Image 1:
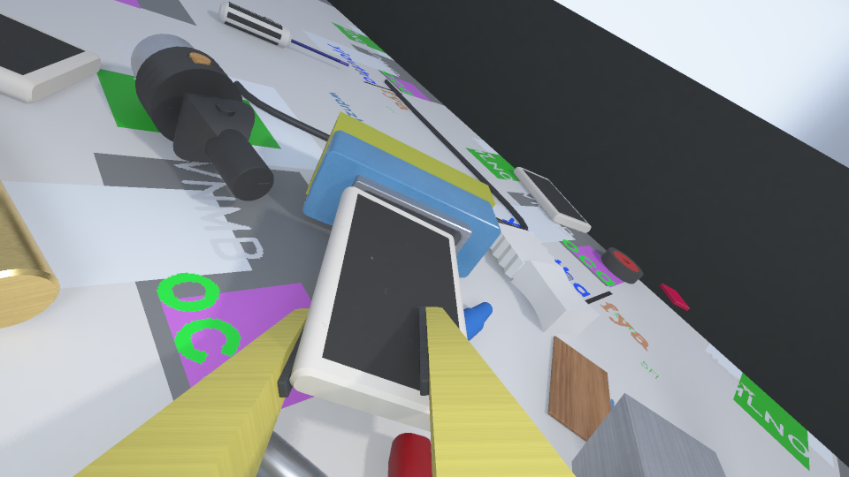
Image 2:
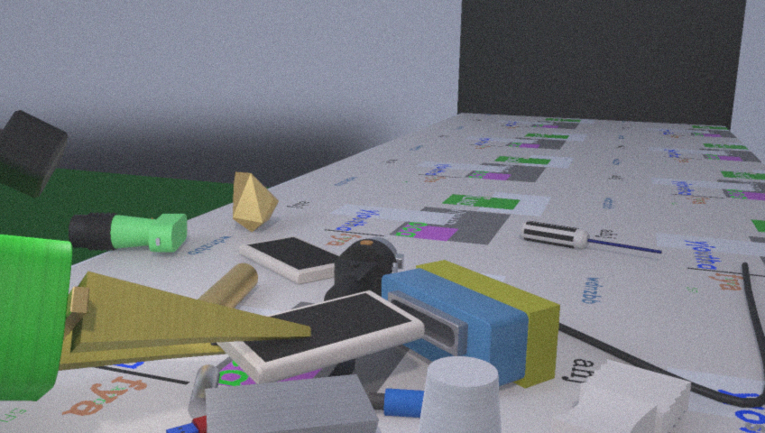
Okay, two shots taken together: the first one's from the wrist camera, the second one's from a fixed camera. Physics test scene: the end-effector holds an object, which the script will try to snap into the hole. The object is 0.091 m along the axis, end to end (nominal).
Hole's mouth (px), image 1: (409, 221)
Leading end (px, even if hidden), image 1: (399, 218)
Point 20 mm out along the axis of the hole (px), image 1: (410, 246)
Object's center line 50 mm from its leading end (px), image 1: (395, 298)
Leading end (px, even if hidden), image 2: (395, 312)
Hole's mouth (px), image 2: (420, 322)
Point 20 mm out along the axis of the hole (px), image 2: (390, 330)
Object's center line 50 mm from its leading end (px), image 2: (313, 334)
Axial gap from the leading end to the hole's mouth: 11 mm
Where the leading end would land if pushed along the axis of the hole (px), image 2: (411, 309)
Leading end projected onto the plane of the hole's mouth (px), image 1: (399, 206)

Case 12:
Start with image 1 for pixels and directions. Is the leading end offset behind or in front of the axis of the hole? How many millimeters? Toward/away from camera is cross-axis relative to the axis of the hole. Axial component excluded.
In front, 9 mm

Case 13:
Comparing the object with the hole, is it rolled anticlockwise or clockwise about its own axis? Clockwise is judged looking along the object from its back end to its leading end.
Clockwise

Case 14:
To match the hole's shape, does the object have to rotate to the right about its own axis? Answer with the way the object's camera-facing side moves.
No

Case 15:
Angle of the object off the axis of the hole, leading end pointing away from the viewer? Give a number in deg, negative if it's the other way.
-1

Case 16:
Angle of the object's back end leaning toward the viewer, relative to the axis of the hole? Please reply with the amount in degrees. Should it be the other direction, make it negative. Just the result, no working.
-1

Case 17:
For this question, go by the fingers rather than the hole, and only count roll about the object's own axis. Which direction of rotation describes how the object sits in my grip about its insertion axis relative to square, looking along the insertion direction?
Clockwise

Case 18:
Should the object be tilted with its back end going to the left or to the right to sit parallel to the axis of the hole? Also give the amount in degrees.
Right, 2 deg

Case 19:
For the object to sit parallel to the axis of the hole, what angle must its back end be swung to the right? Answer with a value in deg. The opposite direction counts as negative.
2
